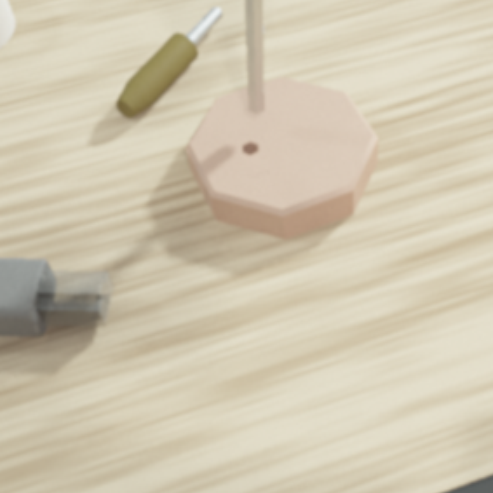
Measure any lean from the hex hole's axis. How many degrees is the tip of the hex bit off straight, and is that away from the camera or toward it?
3°, away from the camera

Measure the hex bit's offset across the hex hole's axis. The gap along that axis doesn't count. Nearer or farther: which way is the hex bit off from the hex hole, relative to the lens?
Farther

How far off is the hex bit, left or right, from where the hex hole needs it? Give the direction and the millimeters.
3.0 mm right

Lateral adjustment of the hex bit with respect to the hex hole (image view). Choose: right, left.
Left

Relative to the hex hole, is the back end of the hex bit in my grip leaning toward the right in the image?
Yes

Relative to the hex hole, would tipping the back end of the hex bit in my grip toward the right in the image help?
No

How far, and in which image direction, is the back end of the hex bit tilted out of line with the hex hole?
4° to the right
